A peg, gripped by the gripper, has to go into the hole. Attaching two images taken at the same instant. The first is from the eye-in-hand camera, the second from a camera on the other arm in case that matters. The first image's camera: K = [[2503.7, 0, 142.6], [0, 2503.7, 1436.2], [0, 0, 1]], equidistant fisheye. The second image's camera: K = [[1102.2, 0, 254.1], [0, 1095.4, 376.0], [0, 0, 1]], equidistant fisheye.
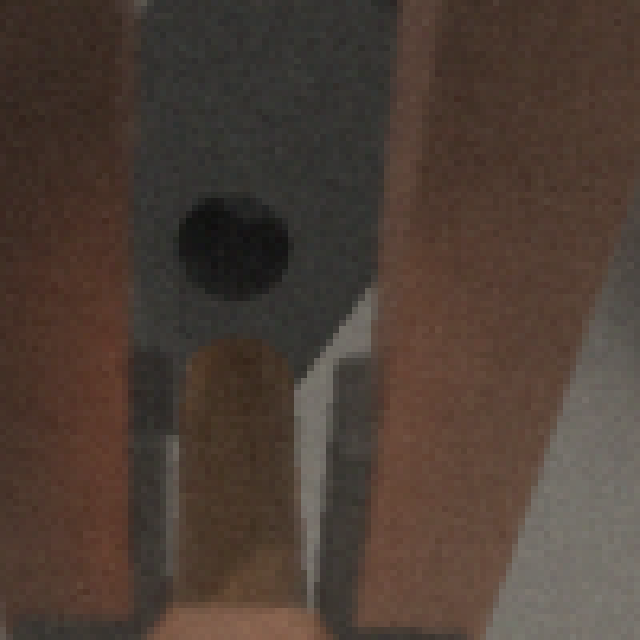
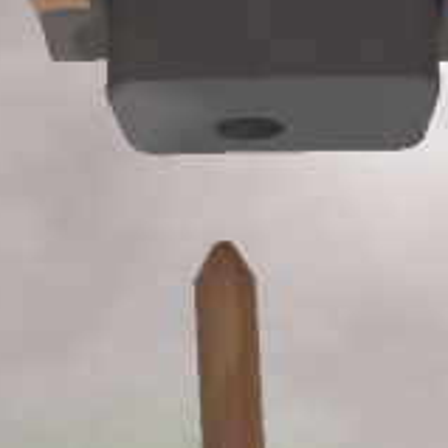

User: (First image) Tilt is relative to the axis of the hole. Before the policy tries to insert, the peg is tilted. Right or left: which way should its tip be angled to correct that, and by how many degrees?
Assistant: Right, 6 degrees
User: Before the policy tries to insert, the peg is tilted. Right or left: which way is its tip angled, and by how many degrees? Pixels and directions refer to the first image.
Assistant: Left, 6 degrees
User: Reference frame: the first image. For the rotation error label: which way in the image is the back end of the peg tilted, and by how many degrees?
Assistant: Right, 6°
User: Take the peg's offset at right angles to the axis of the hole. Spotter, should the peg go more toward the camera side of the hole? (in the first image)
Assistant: Yes
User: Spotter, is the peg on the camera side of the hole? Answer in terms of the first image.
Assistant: No
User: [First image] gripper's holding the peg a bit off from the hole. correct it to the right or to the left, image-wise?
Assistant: to the left
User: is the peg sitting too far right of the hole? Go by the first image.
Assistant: yes
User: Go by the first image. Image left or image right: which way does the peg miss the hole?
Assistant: Image right
